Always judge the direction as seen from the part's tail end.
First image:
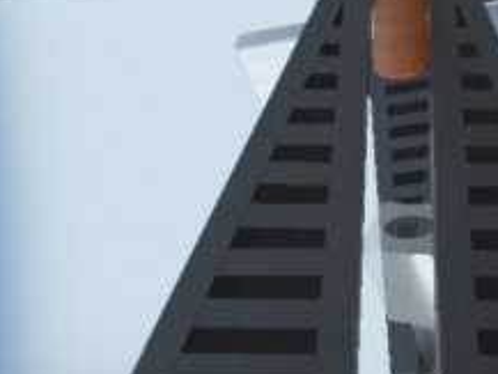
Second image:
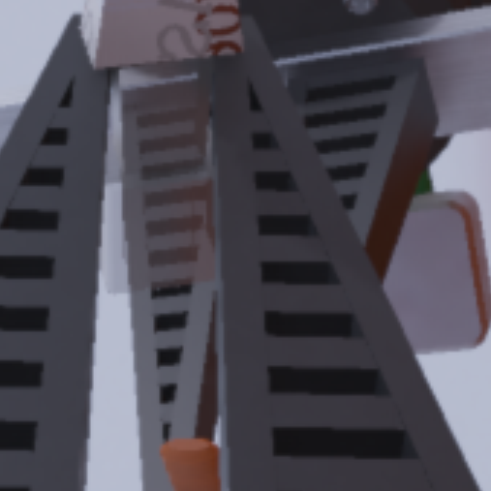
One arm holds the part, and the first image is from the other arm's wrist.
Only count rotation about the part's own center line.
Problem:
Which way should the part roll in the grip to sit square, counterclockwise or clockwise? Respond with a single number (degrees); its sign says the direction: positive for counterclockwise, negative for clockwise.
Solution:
-13
